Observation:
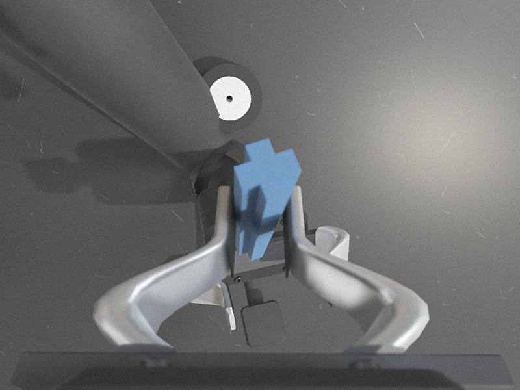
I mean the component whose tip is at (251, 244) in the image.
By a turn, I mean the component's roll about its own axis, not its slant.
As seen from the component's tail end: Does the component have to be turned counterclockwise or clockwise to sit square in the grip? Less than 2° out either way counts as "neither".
Clockwise

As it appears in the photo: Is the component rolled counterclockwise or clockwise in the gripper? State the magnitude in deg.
20° counterclockwise

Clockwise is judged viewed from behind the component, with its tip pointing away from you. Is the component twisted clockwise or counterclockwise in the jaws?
Counterclockwise

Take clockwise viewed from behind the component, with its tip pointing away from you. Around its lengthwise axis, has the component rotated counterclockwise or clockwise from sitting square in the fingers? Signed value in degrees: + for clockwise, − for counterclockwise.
-20

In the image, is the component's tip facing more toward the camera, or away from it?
Away
